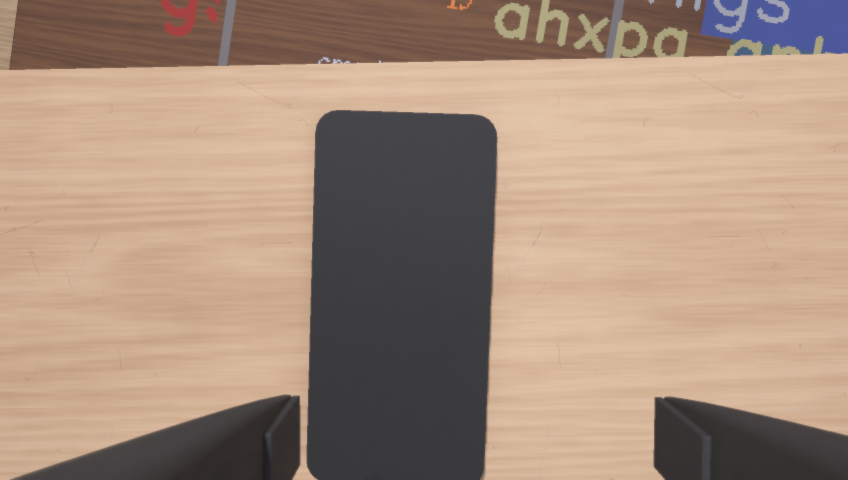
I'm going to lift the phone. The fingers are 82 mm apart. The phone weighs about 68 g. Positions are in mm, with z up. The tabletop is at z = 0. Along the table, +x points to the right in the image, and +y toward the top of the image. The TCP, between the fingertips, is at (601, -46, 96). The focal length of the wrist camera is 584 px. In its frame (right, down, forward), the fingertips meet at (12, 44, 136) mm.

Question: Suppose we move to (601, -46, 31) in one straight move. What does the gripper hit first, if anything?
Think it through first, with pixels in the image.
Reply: Path of the gripper's tip: (476, 430) to (462, 361)
Height above the table: 96 mm to 31 mm
Nothing is in the way.
Answer: Nothing

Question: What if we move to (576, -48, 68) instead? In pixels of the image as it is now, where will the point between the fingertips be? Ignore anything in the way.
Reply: (378, 401)

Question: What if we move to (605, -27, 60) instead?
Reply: (479, 322)
